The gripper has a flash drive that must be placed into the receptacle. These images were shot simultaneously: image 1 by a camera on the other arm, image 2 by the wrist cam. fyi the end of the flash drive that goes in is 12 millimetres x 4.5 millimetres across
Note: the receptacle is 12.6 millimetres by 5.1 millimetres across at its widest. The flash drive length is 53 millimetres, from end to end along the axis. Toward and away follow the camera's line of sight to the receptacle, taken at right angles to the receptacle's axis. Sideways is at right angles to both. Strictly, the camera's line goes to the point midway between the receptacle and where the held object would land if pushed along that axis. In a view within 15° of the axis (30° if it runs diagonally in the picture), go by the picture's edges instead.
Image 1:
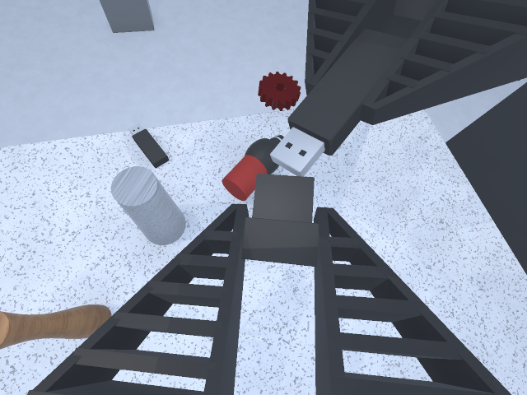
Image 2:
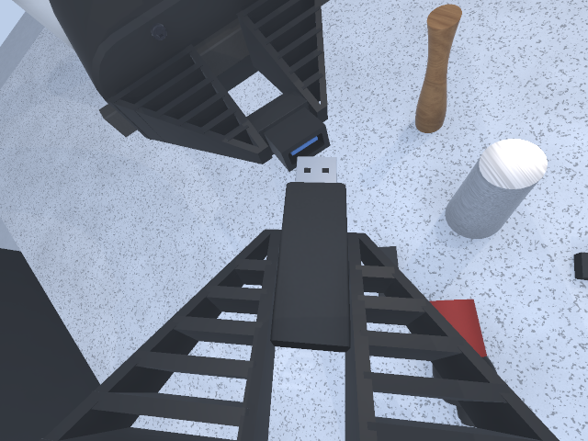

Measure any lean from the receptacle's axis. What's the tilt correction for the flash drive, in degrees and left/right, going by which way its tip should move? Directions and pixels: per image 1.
34° right
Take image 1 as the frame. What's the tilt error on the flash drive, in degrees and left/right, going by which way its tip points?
34° left
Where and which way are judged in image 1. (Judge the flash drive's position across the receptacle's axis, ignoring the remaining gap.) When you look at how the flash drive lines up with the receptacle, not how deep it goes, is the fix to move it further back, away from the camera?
No
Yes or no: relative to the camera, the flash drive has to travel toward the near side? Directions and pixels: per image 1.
Yes
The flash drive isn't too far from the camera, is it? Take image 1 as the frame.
Yes, it is.
